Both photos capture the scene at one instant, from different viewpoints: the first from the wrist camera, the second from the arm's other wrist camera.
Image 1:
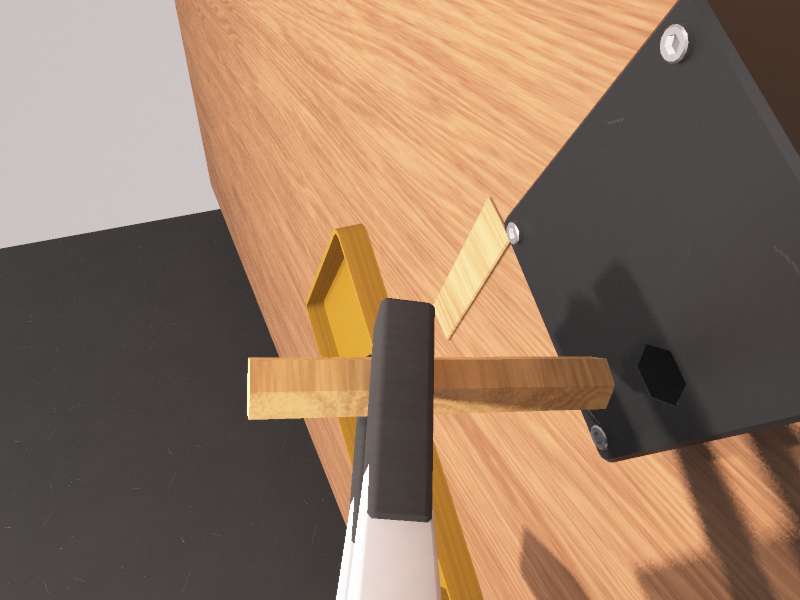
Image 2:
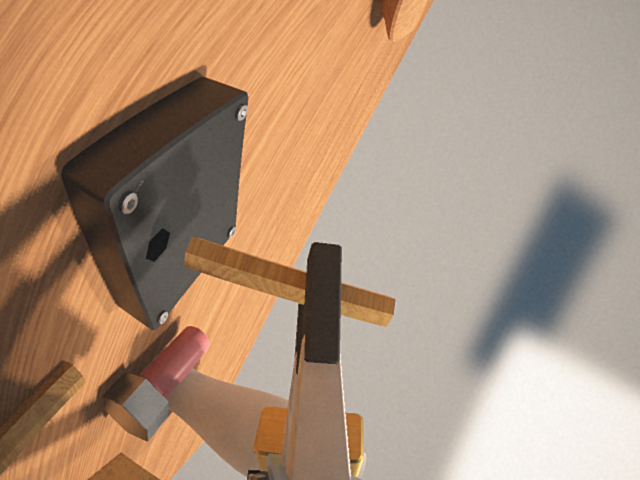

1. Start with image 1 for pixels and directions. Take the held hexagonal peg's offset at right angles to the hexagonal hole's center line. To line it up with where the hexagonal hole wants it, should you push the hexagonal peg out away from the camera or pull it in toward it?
Pull in
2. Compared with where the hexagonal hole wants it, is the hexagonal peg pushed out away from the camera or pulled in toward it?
Pushed out
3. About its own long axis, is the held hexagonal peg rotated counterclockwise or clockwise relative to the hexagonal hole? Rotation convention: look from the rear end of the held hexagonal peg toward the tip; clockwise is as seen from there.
counterclockwise
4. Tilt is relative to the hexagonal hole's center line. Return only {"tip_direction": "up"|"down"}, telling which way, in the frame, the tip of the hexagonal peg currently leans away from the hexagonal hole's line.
{"tip_direction": "down"}
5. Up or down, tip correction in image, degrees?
Up 14.6°
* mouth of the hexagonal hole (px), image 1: (659, 374)
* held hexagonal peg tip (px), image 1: (597, 382)
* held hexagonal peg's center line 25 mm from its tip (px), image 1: (459, 384)
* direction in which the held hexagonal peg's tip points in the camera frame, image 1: [0.96, 0.02, 0.28]
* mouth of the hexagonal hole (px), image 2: (158, 245)
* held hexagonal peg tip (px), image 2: (190, 251)
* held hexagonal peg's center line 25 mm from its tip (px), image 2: (277, 279)
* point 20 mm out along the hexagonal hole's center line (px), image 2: (215, 279)
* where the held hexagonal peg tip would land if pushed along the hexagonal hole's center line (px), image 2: (162, 234)
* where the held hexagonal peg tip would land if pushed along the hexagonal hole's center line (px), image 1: (645, 366)
